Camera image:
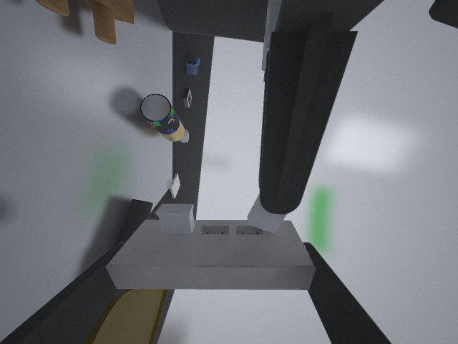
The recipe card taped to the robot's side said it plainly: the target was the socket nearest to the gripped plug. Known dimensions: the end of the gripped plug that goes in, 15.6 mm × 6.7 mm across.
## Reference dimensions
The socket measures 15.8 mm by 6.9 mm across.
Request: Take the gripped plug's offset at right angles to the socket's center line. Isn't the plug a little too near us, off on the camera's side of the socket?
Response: No

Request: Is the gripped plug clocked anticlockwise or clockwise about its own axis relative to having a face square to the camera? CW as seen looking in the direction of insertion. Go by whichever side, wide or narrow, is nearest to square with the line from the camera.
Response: anticlockwise

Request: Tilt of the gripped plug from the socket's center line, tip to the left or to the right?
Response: left

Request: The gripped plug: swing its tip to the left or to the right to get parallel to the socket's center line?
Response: right

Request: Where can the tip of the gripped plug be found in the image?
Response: [260, 225]

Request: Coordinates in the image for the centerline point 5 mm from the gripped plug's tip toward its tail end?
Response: [264, 218]

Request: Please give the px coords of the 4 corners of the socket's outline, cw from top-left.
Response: [235, 225], [263, 225], [265, 234], [236, 234]

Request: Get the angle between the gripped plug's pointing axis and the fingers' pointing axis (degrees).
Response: 19°

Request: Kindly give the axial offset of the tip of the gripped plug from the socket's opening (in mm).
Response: 3.1 mm

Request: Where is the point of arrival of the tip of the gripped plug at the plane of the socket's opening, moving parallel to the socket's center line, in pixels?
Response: [259, 229]

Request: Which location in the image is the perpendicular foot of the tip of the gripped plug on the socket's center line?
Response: [250, 225]
